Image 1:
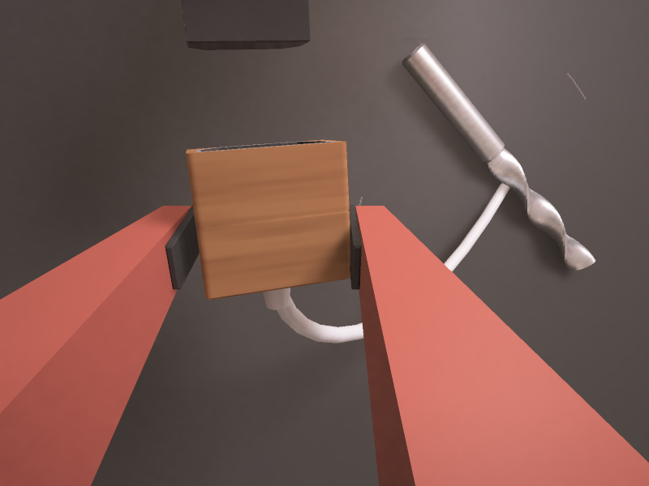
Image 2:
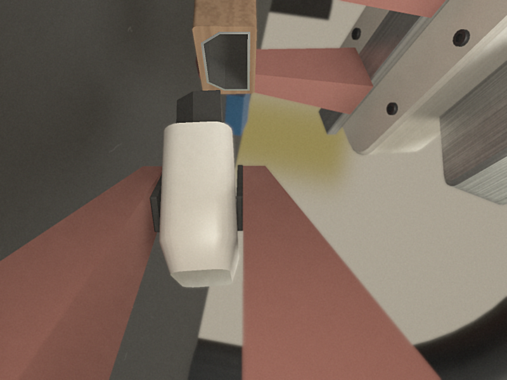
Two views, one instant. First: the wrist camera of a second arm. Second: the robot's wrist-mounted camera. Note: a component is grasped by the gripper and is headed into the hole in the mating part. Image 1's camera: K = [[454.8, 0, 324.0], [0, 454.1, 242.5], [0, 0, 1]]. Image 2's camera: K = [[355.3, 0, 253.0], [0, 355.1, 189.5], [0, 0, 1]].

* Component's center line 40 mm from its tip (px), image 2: (204, 268)
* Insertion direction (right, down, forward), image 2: [-0.02, -0.92, 0.40]
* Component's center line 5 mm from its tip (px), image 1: (244, 15)
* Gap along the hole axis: 17.2 mm
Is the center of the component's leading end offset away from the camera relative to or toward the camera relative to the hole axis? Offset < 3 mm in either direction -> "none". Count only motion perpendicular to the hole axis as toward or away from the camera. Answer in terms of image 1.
Away
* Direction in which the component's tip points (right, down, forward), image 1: [0.04, 0.95, 0.30]
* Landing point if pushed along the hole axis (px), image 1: (256, 144)
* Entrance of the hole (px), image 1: (263, 145)
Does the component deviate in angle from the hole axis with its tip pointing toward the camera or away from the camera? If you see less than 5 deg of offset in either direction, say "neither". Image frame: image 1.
neither
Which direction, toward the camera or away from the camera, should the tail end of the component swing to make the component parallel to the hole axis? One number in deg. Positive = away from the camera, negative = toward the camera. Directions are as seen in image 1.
3
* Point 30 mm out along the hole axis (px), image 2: (225, 158)
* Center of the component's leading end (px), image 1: (247, 46)
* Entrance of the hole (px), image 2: (227, 64)
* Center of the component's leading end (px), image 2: (202, 115)
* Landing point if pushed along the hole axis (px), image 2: (204, 64)
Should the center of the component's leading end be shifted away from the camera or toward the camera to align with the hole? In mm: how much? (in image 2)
Toward, 0.9 mm
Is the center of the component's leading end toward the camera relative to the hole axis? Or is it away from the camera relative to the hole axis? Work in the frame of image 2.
Away
